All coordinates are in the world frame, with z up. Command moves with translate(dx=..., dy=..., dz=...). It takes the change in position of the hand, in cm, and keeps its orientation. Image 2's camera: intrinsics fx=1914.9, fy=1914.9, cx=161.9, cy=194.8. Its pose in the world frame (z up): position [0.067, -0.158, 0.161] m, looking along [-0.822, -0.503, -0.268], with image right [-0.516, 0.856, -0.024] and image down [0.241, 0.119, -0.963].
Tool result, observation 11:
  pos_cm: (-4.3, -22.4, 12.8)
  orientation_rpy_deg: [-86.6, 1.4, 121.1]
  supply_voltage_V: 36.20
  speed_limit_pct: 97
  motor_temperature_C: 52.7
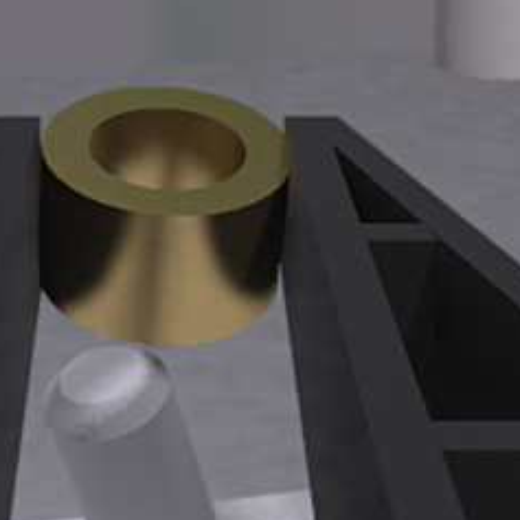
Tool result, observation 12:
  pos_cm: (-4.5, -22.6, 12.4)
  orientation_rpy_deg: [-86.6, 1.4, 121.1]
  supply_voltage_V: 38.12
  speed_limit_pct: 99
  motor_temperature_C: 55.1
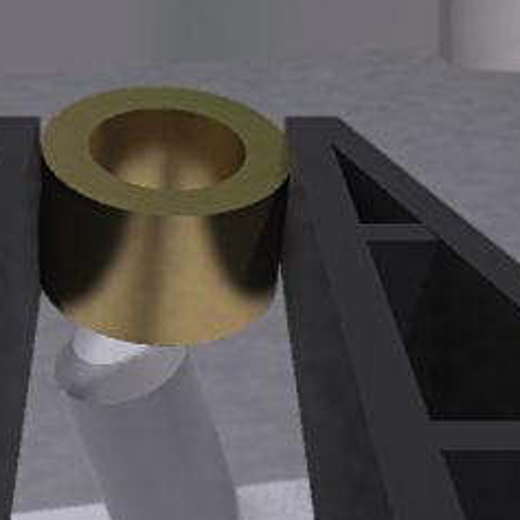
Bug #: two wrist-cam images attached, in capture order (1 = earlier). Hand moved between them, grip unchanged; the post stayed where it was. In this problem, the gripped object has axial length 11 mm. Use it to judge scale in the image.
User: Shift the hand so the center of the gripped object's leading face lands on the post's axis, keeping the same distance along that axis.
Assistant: translate(dx=0.2, dy=-0.4, dz=-0.1)
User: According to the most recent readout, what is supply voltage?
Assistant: 38.12 V
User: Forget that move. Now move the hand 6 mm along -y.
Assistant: translate(dx=0.0, dy=-0.6, dz=0.0)
